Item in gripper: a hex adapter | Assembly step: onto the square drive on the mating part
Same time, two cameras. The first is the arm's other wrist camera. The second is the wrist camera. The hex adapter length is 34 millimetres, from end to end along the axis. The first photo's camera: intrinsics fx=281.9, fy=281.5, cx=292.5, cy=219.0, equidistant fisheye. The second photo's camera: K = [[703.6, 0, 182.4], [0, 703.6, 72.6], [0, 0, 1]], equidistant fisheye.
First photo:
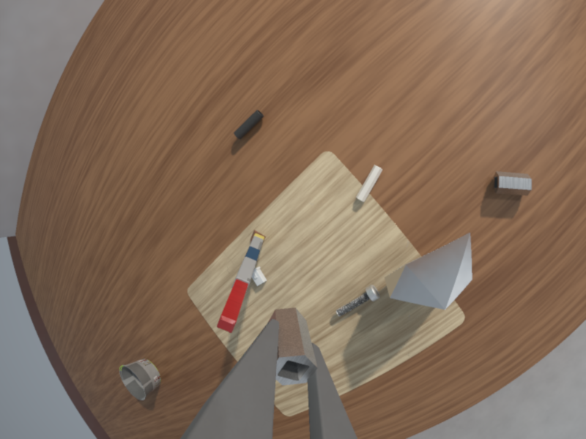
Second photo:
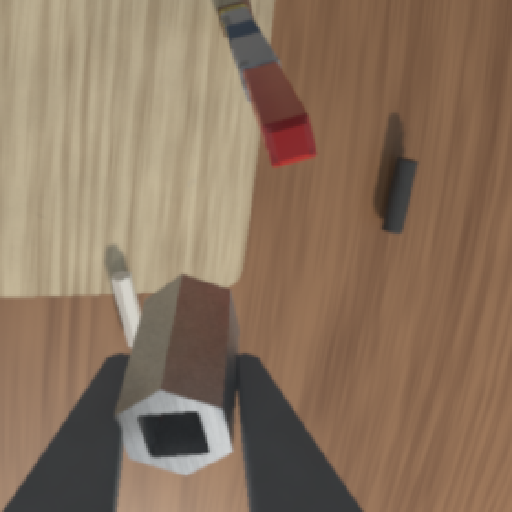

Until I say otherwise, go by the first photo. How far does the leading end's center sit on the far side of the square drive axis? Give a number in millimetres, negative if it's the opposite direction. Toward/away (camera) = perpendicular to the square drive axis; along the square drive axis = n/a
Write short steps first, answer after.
The first photo: leading end at (286, 321), square drive at (225, 325)
The second photo: leading end at (192, 314), square drive at (291, 143)
Let g be the gap along the axis, d the offset away from the first photo's camera, and s the offset to the right in the first photo
s ≈ 30.7 mm
In the first photo it looks -11.9 mm out along the axis: 0.62 g + 0.77 d - 0.12 s = -11.9
In the second photo it looks 23.1 mm out along the axis: 0.36 g - 0.93 d = 23.1
Solving: g = 11.9 mm, d = -20.2 mm
So: -20.2

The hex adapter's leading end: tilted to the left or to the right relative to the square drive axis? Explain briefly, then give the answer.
Leading end at (286, 321)
30 mm back along its center line: (292, 364)
If it were straight, that would be at (284, 363)
The difference has a component of 7.6 px to the right
At about 2.45 px/mm, that's 7.6 / 2.45 = 3.1 mm
Its rear end leans asin(3.1 / 30) = 6° that way, so its leading end points to the left
So: Left

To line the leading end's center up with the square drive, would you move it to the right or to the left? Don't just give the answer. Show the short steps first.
Leading end at (286, 321), square drive at (225, 325)
Gap along the axis ≈ 11.8 mm
Pushed straight on, it lands at (287, 309)
Its miss has a component of 56.6 px to the right
Scale that way ≈ 1.85 px/mm
Offset = 56.6 / 1.85 = 30.6 mm
So: Left
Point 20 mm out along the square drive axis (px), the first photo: (217, 348)
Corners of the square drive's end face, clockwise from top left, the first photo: (221, 318), (234, 323), (230, 333), (217, 328)
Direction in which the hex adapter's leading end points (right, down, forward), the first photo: [-0.10, -0.27, 0.96]
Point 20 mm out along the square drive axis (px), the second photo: (308, 182)
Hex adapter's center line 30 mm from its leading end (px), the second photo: (176, 418)
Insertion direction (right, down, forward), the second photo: [0.00, -0.23, 0.97]
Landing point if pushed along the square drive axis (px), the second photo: (191, 283)
